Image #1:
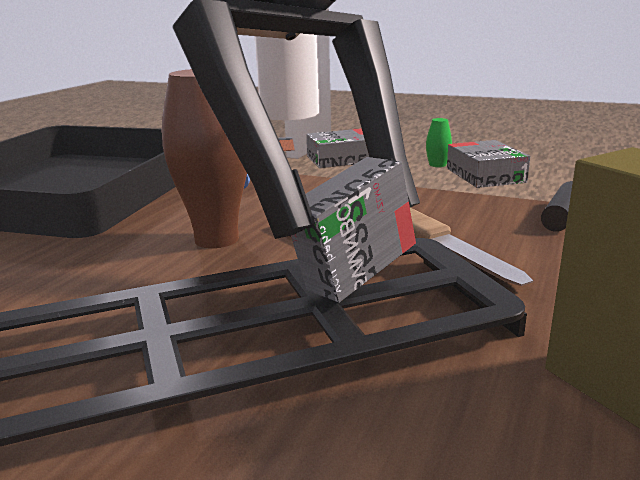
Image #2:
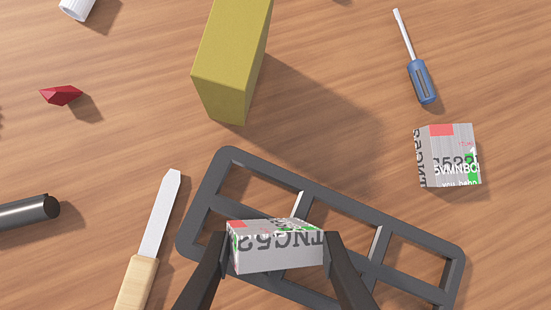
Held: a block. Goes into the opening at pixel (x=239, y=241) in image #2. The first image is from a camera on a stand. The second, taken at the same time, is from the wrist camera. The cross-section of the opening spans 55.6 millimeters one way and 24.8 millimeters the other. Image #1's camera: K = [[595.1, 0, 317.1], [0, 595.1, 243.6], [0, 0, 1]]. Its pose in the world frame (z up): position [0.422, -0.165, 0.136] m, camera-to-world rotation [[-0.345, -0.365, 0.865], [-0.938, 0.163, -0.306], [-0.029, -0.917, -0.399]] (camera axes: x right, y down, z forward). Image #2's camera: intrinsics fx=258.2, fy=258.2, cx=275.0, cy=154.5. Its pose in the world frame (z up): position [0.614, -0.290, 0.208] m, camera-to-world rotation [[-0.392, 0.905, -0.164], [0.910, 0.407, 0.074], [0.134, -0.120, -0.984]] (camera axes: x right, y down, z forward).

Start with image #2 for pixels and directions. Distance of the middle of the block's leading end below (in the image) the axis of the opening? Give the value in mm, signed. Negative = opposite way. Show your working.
Leading end at x=262, y=233, opening at x=239, y=241
Gap along the axis ≈ 8.0 mm
Pushed straight in, it lands at x=261, y=231
Its miss has a component of 9.6 px up in the image
Scale that way ≈ 1.42 px/mm
Offset = 9.6 / 1.42 = 6.8 mm
So: -6.8
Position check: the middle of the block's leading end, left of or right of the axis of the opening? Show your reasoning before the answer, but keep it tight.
Leading end at x=262, y=233, opening at x=239, y=241
Gap along the axis ≈ 8.0 mm
Pushed straight in, it lands at x=261, y=231
Its miss has a component of 22.3 px right
Scale that way ≈ 1.38 px/mm
Offset = 22.3 / 1.38 = 16.2 mm
So: Right
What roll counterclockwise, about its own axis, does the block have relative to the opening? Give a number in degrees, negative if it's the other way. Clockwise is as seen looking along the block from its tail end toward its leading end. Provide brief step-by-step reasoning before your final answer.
Across its leading end, its midline runs from x=262, y=246 to x=262, y=219
Matched to the opening, that would run from x=257, y=246 to x=267, y=220
So it's rolled about 23° counterclockwise
So: 23
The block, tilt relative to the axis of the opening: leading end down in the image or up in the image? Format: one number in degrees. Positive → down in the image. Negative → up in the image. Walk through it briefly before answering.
Leading end at x=262, y=233
30 mm back along its center line: x=276, y=245
If it were straight, that would be at x=266, y=242
The difference has a component of 4.1 px down in the image
At about 1.76 px/mm, that's 4.1 / 1.76 = 2.3 mm
Its tail end leans asin(2.3 / 30) = 4° that way, so its leading end points up in the image
So: -4
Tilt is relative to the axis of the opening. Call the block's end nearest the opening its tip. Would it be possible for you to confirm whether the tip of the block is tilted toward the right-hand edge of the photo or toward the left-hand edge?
It is tilted toward the left-hand edge.
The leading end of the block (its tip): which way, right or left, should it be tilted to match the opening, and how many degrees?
Right, 12°
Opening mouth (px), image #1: x=375, y=267
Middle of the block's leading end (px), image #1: x=362, y=266
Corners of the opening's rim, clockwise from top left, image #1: x=310, y=266, x=415, y=247, x=441, y=267, x=329, y=289
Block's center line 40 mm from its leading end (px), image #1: x=343, y=184
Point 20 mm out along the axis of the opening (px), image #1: x=375, y=227
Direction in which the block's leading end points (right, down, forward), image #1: [0.23, 0.86, 0.46]
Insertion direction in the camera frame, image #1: [0.03, 0.92, 0.40]
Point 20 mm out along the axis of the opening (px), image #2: x=239, y=247
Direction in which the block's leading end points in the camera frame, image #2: [-0.33, 0.04, 0.94]
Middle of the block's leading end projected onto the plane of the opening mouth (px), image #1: x=362, y=283
